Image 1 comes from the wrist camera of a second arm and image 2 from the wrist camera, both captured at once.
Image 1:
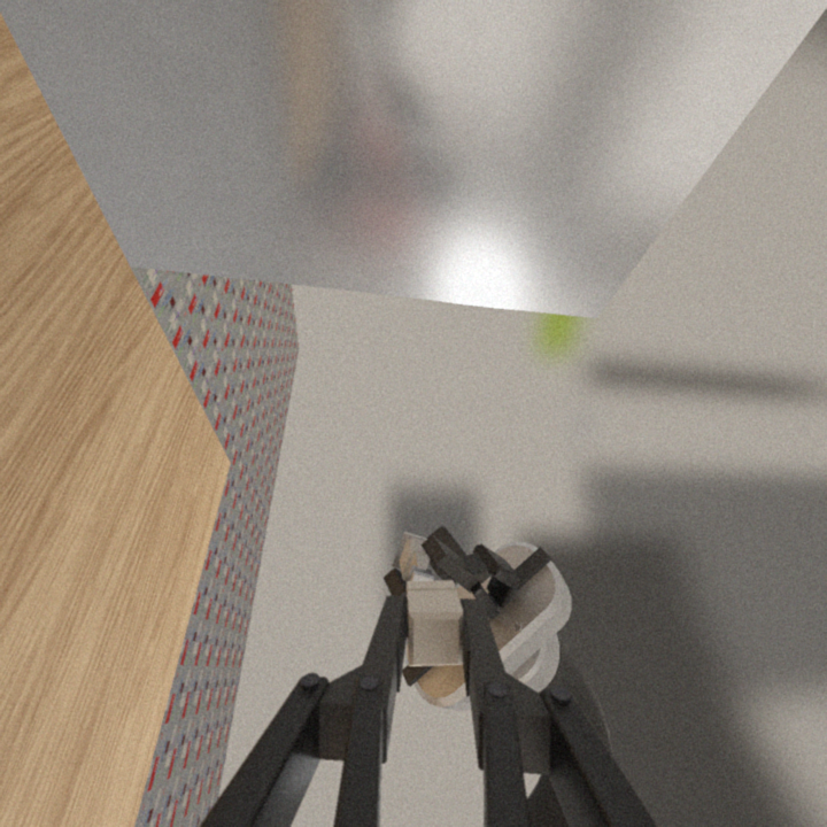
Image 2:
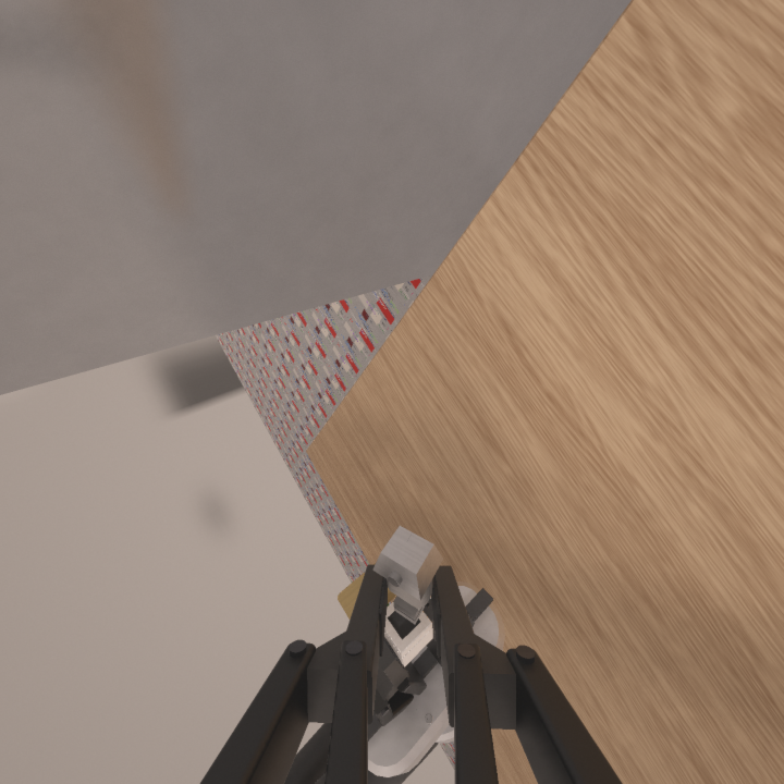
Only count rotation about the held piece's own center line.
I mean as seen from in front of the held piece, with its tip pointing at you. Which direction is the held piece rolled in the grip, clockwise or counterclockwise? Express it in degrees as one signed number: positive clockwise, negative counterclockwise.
-32
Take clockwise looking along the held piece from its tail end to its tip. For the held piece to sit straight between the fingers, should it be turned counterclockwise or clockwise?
counterclockwise
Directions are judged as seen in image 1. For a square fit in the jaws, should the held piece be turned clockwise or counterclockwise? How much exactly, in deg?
clockwise, 32°
